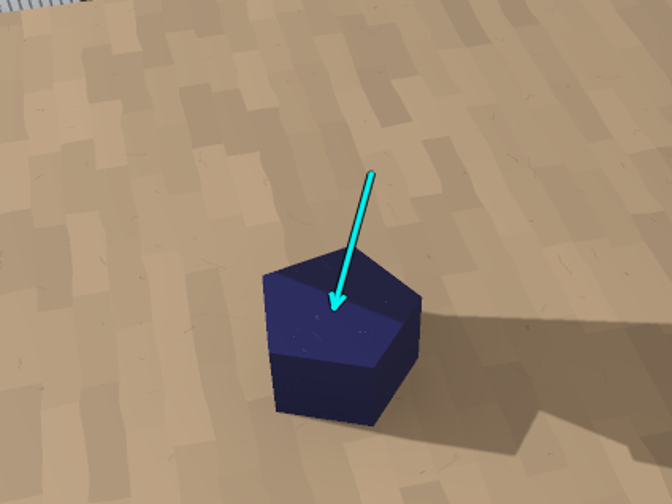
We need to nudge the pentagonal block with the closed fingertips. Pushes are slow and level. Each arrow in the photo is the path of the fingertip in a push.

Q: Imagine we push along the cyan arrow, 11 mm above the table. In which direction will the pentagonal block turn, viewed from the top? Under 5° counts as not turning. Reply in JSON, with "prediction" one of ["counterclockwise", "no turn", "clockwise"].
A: {"prediction": "no turn"}
